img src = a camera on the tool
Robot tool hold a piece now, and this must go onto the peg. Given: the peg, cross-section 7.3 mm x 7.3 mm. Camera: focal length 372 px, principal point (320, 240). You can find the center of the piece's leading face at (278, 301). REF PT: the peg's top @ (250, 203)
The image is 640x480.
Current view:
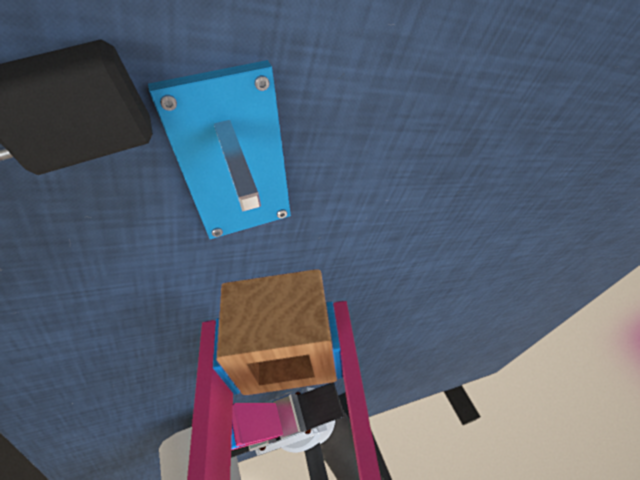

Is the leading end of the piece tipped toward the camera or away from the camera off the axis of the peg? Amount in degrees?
3° away
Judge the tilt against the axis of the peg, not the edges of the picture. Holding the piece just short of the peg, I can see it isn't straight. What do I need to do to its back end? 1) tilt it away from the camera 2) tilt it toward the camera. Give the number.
1
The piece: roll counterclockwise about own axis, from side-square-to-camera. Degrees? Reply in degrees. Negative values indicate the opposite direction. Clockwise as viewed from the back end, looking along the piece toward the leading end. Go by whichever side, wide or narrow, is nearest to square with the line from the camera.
+8
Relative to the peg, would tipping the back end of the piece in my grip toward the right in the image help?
Yes
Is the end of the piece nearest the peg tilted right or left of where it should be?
right
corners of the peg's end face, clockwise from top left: (242, 200), (256, 196), (259, 206), (244, 210)
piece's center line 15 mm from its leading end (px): (281, 348)
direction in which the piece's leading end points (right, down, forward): [-0.12, -0.75, 0.65]
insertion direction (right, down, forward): [-0.35, -0.73, 0.59]
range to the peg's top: 14.1 cm
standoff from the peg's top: 43.4 mm
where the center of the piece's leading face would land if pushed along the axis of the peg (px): (245, 204)
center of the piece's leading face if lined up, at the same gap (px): (285, 299)
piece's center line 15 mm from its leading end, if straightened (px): (294, 346)
